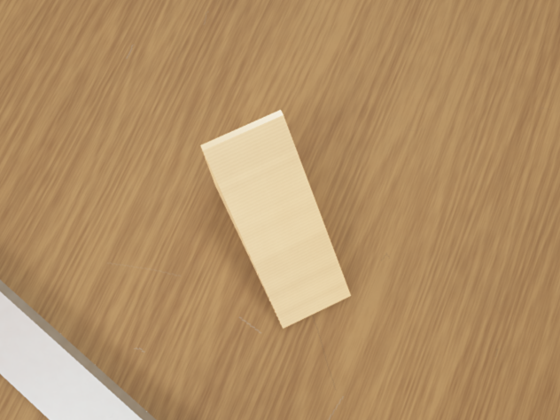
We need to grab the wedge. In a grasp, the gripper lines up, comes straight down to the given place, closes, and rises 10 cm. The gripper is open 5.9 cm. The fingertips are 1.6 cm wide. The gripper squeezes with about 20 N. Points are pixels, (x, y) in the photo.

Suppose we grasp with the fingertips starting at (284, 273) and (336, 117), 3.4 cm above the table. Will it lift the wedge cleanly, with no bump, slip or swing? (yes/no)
no
